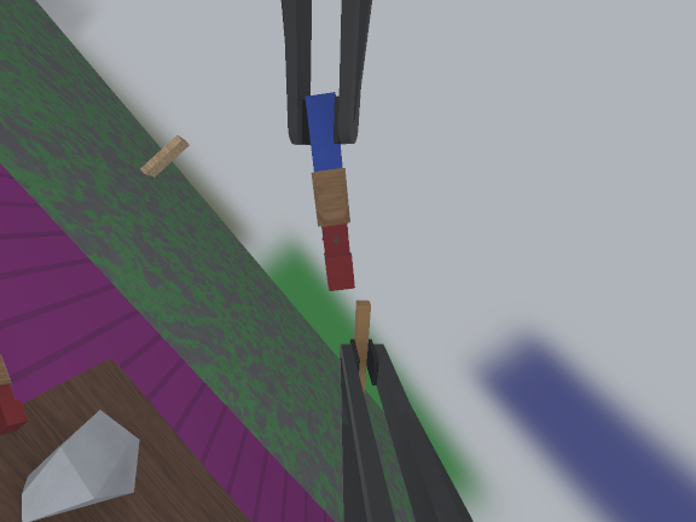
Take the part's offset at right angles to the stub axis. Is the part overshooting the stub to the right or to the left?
left
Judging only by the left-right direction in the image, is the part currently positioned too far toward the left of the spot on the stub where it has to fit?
Yes
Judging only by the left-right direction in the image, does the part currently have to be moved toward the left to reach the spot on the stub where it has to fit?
No
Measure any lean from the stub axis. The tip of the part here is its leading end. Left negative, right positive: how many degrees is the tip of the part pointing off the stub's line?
8°
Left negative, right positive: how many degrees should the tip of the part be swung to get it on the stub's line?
-8°
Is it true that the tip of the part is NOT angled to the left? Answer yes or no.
yes
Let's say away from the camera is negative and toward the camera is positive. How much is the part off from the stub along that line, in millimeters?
-11.4 mm
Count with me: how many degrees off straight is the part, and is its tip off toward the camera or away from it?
4 degrees, toward the camera.
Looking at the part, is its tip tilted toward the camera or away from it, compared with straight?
toward
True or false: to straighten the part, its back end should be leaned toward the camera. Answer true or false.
true
